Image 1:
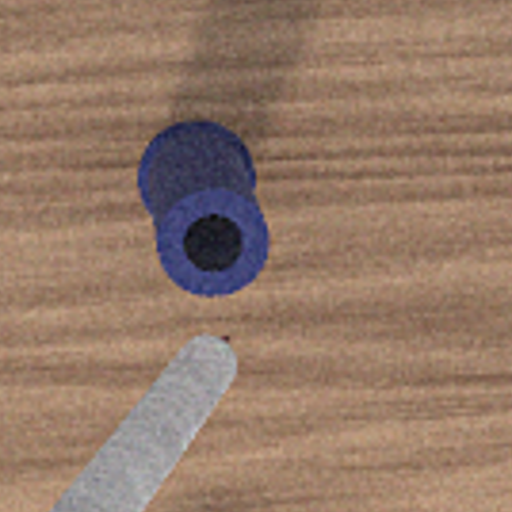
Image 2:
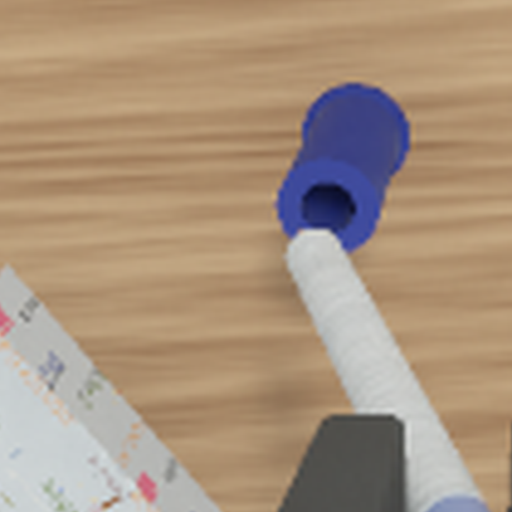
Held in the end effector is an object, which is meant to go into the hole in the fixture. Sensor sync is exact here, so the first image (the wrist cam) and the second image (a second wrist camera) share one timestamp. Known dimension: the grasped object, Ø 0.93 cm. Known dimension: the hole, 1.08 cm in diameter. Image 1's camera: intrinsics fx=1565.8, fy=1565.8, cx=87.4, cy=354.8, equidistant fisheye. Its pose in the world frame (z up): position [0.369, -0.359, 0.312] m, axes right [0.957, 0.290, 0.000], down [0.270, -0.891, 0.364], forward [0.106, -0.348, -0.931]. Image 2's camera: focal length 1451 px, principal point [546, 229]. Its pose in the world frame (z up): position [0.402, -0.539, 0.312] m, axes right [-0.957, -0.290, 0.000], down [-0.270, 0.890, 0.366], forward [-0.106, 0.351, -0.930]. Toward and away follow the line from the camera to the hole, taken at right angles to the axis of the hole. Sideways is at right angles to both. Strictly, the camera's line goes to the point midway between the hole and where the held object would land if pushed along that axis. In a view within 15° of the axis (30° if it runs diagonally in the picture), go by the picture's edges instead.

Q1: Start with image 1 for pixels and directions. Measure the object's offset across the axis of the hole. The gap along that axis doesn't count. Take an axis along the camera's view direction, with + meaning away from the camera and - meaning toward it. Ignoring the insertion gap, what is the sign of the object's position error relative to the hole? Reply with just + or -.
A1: +
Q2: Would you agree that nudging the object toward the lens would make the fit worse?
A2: No
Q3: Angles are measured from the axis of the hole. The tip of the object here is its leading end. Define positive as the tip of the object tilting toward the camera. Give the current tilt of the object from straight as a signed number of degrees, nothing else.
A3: -5
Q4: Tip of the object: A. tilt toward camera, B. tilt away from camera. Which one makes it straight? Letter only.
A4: A
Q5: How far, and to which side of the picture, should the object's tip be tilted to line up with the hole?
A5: 18° to the left
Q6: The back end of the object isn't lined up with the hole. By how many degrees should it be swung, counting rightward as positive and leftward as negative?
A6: +18°
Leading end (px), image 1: [226, 338]
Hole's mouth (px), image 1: [213, 243]
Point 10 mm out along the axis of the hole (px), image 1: [217, 261]
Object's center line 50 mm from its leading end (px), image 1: [133, 462]
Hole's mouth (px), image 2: [328, 208]
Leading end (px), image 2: [301, 230]
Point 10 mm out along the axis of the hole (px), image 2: [320, 226]
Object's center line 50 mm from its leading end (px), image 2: [363, 351]
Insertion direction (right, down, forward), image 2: [0.00, -0.37, 0.93]
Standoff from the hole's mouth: 29.3 mm
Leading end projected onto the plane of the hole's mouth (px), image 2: [325, 174]
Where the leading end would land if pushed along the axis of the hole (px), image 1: [213, 280]
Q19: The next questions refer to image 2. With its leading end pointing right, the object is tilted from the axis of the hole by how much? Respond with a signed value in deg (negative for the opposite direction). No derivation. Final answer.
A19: -17
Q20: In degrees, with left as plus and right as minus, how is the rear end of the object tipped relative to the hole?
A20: -17°
